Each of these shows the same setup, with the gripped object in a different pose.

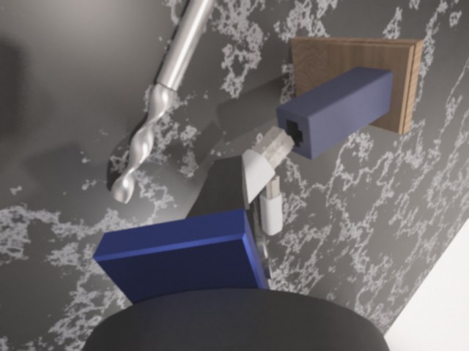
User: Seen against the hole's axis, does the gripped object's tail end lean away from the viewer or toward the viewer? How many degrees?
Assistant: 11.5° away
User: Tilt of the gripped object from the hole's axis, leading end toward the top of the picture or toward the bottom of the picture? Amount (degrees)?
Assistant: 18.4° up
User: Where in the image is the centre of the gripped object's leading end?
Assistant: (283, 136)
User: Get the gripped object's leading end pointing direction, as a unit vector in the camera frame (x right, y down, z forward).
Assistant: [0.66, -0.74, 0.13]

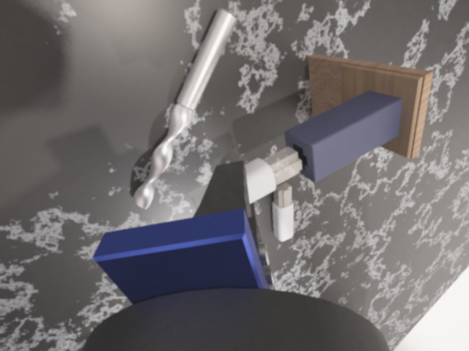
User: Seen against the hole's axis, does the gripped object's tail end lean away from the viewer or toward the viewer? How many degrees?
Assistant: 0.0°
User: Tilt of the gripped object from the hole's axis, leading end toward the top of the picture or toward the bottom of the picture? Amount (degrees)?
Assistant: 0.0°
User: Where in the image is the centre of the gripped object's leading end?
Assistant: (294, 159)
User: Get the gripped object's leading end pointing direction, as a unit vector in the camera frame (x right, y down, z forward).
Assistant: [0.86, -0.44, 0.25]

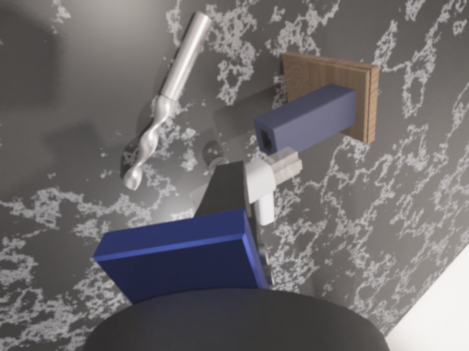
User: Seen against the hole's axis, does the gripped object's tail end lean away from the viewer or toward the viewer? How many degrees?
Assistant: 0.0°
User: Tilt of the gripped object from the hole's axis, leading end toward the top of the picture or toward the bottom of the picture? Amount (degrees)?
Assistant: 0.0°
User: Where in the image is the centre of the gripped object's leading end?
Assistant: (294, 159)
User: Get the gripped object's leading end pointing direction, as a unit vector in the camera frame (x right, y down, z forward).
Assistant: [0.86, -0.44, 0.25]

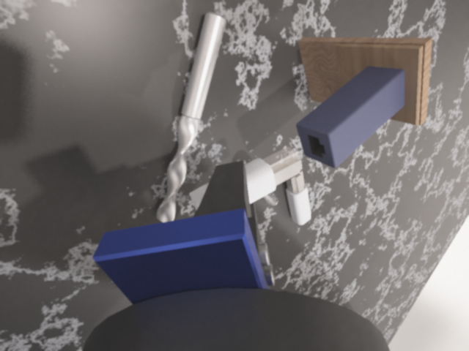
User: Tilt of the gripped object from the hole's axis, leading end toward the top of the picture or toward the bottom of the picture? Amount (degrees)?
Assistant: 11.6° down
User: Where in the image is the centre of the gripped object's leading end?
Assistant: (294, 159)
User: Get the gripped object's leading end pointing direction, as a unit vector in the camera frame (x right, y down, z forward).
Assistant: [0.86, -0.44, 0.25]

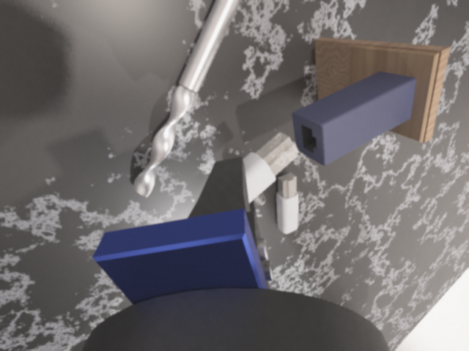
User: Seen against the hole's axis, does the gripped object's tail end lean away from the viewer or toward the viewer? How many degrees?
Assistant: 9.4° away
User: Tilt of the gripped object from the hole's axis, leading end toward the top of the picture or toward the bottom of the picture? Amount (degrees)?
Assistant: 13.8° up
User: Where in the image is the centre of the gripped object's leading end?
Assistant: (289, 143)
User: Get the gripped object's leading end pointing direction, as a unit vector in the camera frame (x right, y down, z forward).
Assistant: [0.75, -0.65, 0.09]

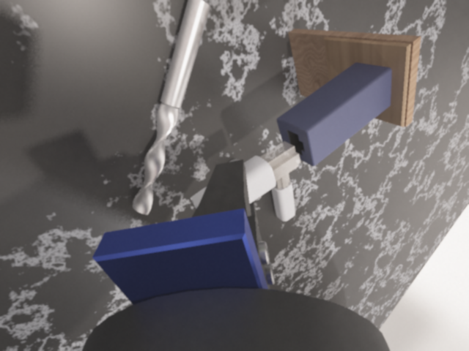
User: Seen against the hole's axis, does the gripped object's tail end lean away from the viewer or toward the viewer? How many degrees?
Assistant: 0.9° toward
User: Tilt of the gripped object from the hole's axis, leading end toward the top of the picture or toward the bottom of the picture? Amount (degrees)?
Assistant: 3.8° down
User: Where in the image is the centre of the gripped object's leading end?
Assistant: (291, 153)
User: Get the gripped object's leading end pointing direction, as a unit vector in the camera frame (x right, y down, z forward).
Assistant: [0.82, -0.52, 0.25]
